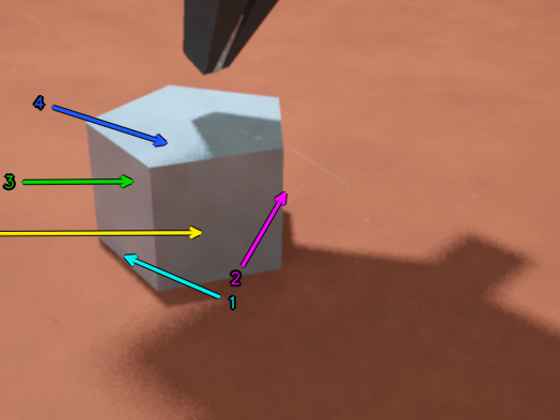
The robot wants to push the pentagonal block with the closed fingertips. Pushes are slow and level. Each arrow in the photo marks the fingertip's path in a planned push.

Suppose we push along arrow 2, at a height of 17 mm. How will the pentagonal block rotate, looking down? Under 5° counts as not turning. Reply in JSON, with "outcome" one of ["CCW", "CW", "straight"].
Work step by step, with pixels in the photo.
The push goes from (242, 265) to (284, 194).
In the photo, it goes mostly up.
The center of mass is at (196, 180). Projected to the push's height, it's at (196, 188).
The push's line passes right of the center of mass.
Pushing up, right of the center of mass, turns it counterclockwise.
Answer: {"outcome": "CCW"}
